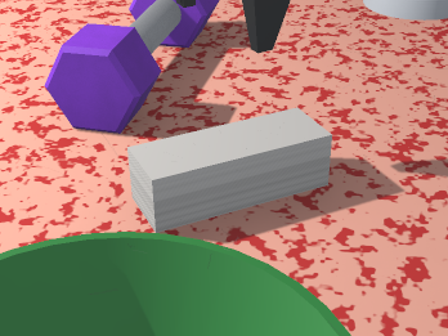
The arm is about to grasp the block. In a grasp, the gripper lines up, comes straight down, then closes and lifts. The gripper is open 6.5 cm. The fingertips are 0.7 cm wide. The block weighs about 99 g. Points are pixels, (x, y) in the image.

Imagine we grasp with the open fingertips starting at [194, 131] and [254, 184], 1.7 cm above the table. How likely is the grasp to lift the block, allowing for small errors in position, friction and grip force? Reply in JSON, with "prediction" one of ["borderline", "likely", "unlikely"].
{"prediction": "likely"}
